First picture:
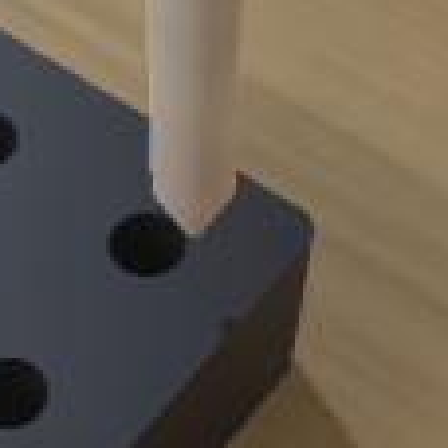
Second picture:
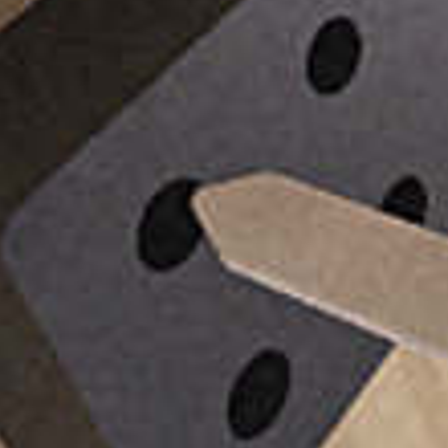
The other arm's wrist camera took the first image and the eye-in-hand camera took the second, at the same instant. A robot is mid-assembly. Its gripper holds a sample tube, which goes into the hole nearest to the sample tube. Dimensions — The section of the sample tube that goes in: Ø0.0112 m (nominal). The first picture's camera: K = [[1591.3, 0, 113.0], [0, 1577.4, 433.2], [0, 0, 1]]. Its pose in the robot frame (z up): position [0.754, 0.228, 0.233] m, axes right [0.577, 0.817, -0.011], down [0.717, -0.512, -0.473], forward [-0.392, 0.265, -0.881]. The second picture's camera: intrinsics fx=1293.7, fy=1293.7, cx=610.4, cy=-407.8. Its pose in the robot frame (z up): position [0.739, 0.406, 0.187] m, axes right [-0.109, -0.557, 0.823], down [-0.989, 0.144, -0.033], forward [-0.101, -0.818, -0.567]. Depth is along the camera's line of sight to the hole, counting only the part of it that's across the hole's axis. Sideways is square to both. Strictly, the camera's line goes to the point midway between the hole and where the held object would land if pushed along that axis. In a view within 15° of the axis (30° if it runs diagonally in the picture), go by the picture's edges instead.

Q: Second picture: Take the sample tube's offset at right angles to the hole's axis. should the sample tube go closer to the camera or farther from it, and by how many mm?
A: farther from the camera, 7 mm
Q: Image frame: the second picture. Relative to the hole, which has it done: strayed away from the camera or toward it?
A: toward
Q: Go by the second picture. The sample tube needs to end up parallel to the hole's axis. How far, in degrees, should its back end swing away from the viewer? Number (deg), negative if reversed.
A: -2
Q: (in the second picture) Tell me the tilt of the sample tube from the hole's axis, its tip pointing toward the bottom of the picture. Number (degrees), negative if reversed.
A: -1
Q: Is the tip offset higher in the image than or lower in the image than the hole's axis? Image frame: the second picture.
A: higher
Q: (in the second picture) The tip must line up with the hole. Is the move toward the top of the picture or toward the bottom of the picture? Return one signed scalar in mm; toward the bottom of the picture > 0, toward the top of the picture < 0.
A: +4
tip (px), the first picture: (193, 228)
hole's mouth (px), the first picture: (147, 244)
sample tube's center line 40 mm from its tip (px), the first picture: (194, 24)
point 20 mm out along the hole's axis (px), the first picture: (148, 160)
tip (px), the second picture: (201, 199)
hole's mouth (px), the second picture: (173, 224)
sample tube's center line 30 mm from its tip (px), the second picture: (374, 269)
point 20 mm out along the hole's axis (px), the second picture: (275, 263)
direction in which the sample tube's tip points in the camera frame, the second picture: [-0.83, -0.01, 0.55]
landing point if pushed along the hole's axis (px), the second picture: (149, 180)
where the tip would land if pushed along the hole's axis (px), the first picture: (191, 270)
